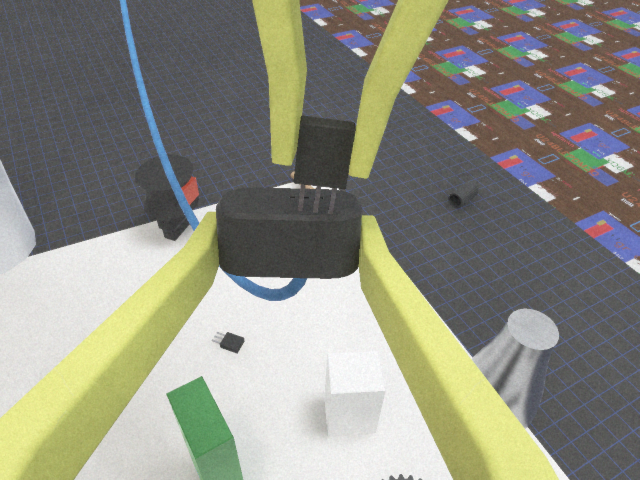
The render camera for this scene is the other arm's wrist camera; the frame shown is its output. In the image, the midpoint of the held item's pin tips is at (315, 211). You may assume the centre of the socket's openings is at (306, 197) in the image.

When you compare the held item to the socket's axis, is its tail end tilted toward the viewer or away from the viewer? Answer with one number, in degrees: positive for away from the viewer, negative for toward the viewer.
-9.3
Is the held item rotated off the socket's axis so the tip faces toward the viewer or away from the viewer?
Away
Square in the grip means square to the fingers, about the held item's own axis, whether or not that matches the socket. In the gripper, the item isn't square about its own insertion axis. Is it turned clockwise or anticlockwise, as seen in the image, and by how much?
anticlockwise, 5.9°
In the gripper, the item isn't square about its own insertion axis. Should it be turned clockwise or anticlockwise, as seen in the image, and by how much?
clockwise, 5.9°
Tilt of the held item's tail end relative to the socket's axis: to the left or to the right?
Right
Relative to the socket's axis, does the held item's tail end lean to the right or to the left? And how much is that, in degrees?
Right, 5.9°
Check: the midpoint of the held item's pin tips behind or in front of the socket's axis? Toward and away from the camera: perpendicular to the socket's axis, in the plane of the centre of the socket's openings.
In front
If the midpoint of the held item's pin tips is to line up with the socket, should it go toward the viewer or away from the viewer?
Away
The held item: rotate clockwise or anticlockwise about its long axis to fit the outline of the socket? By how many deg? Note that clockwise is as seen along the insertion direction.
Clockwise, 1.1°
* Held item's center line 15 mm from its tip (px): (323, 151)
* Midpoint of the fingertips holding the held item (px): (322, 158)
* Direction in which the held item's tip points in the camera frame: [-0.13, 0.82, 0.55]
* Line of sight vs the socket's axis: 70.3°
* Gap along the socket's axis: 0.6 mm
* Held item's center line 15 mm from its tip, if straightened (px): (316, 147)
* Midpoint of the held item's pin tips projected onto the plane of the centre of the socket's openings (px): (315, 214)
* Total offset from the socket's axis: 11.6 mm
